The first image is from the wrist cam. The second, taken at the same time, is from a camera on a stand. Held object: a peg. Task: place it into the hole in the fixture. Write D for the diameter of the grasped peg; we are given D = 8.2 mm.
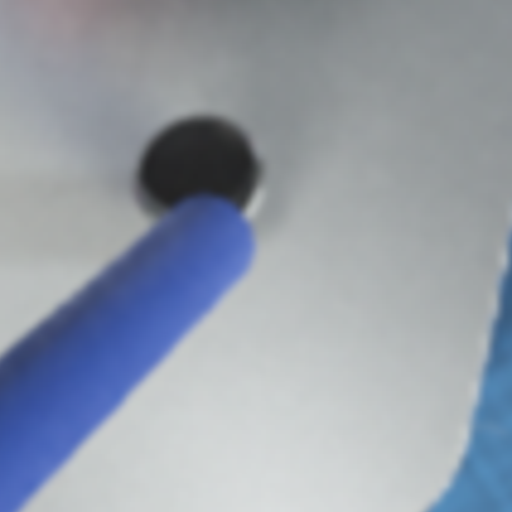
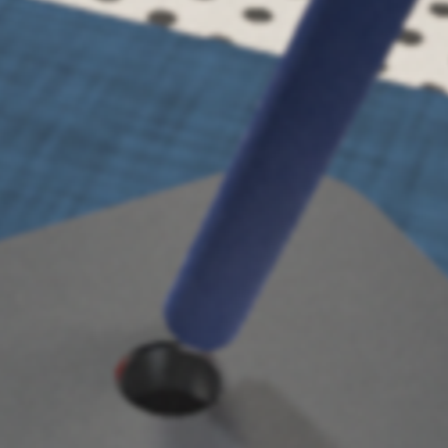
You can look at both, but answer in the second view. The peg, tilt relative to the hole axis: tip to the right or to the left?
left
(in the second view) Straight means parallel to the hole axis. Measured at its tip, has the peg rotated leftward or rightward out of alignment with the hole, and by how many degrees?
Leftward, 12°
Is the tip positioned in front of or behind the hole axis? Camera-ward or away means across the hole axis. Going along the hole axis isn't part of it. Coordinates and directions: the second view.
behind
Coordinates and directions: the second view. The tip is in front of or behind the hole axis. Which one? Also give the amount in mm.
behind, 2.5 mm
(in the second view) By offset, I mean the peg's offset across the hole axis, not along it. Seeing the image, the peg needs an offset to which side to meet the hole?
The left
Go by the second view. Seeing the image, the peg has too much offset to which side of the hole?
The right
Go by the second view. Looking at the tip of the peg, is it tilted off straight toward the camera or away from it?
Away
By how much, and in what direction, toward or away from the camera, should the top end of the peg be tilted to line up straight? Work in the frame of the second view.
19° away from the camera
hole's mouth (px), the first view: [199, 178]
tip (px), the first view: [207, 243]
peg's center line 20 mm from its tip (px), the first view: [130, 316]
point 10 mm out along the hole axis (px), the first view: [210, 216]
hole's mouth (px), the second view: [171, 378]
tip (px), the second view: [202, 315]
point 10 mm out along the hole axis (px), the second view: [177, 302]
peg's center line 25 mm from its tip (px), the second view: [270, 182]
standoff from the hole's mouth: 6.4 mm
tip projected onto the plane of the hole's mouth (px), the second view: [198, 363]
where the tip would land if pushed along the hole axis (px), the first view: [201, 218]
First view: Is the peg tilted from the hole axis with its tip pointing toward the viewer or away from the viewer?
away
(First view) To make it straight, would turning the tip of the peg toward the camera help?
Yes
